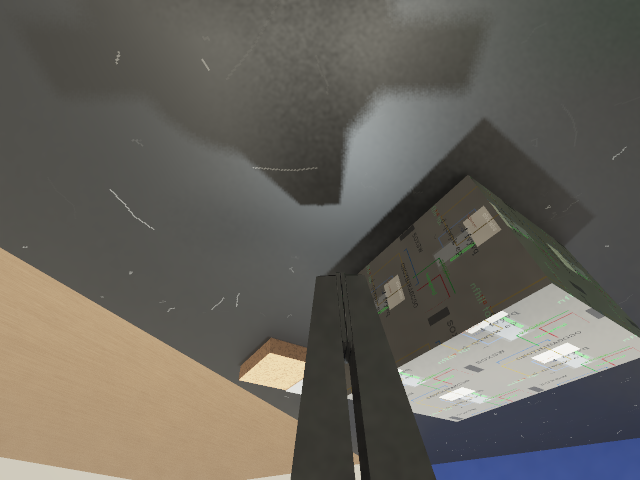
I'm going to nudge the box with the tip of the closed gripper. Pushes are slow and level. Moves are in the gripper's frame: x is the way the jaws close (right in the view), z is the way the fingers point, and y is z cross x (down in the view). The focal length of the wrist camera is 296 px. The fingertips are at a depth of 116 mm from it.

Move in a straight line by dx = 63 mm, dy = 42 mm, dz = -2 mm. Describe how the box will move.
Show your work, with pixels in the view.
The push goes from (339, 285) to (461, 335).
In the view, it goes mostly right.
The center of mass is at (461, 316). Projected to the push's height, it's at (471, 338).
The push's line passes through the center of mass.
Pushing right, through the center of mass, slides it with almost no turn.
Answer: It slides along with almost no turn.
